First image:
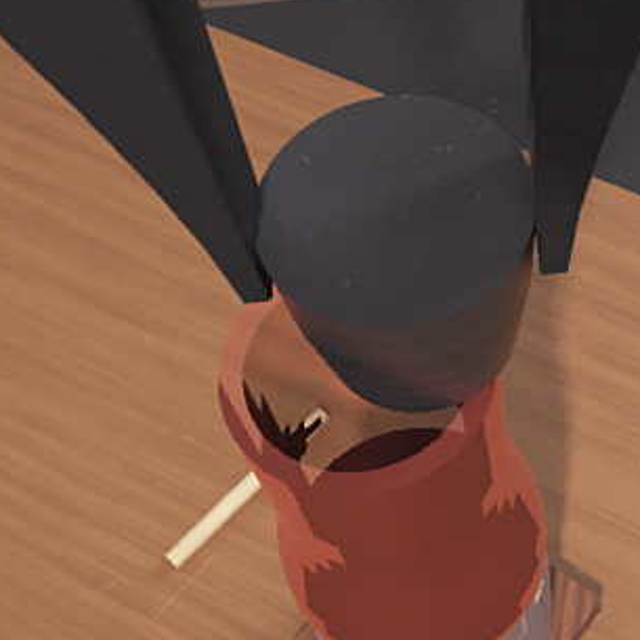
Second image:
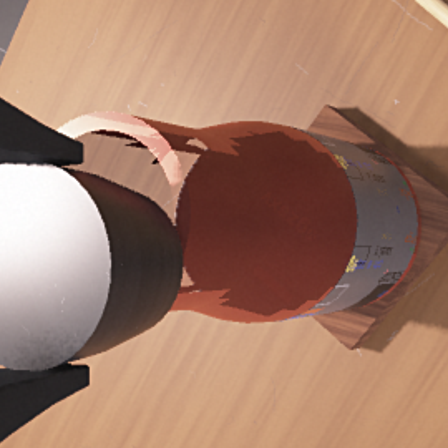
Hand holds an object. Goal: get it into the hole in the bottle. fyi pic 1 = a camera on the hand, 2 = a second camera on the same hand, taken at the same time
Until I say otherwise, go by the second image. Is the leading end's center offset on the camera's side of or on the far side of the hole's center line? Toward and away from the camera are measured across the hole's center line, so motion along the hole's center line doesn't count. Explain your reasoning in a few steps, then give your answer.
The second image: leading end at (119,263), hole at (100,215)
The first image: leading end at (420,325), hole at (357,366)
Let g be the gap along the axis, d the offset away from the second image's camera, and s the offset downward in the second image
s ≈ 8.6 mm
In the second image it looks -3.8 mm out along the axis: 0.57 g + 0.82 d - 0.04 s = -3.8
In the first image it looks 2.5 mm out along the axis: 0.5 g - 0.83 d - 0.25 s = 2.5
Solving: g = 1.1 mm, d = -5.0 mm
Answer: camera's side

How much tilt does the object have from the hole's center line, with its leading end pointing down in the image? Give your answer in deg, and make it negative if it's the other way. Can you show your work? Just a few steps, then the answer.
Leading end at (119,263)
20 mm back along its center line: (50,265)
If it were straight, that would be at (50,265)
The difference has a component of 0.0 px down in the image
At about 6.27 px/mm, that's 0.0 / 6.27 = 0.0 mm
Its rear end leans asin(0.0 / 20) = 0° that way
Answer: 0

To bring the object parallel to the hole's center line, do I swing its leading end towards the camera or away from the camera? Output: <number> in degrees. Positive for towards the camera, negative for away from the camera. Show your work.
Leading end at (119,263)
20 mm back along its center line: (50,265)
If it were straight, that would be at (50,265)
The difference has a component of 0.0 px away from the camera
At about 5.0 px/mm, that's 0.0 / 5.0 = 0.0 mm
Its rear end leans asin(0.0 / 20) = 0° that way
Answer: 0
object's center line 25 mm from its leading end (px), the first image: (396,215)
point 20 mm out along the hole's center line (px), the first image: (330,285)
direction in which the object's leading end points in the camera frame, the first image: [0.04, 0.45, 0.89]
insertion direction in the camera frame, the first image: [0.04, 0.45, 0.89]
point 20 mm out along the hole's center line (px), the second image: (30,211)
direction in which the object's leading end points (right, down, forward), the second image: [0.55, -0.01, 0.84]
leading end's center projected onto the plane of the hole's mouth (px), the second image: (122,263)
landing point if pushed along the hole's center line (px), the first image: (421,329)

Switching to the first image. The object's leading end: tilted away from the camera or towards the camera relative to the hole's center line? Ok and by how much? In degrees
0 degrees
